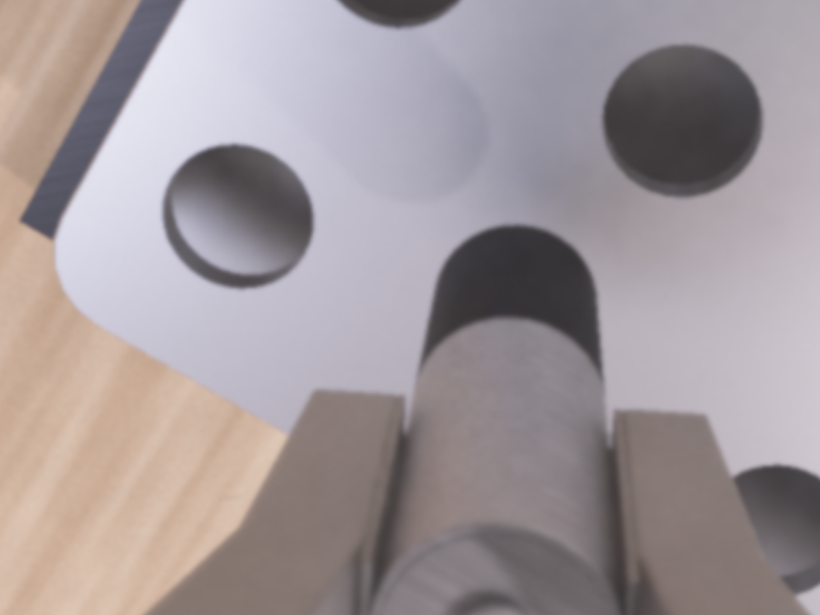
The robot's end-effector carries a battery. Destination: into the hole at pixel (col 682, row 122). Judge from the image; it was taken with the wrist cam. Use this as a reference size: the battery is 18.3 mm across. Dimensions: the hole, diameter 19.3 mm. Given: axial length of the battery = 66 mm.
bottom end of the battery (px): (515, 301)
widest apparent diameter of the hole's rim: 161 px
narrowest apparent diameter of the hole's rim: 153 px
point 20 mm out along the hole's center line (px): (691, 176)
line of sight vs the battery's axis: 21.5°
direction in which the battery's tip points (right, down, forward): [0.03, -0.22, 0.97]
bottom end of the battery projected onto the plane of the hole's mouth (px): (524, 237)
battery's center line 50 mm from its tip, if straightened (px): (480, 551)
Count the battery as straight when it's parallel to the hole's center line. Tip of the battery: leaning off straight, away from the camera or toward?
Away
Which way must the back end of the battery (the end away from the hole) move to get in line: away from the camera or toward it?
Away from the camera
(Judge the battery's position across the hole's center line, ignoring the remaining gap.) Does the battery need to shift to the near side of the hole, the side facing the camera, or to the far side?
near
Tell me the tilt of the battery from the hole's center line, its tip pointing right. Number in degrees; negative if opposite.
-2.0
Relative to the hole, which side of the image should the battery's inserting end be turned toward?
Right
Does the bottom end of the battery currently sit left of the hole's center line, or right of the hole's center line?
left
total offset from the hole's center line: 24.3 mm
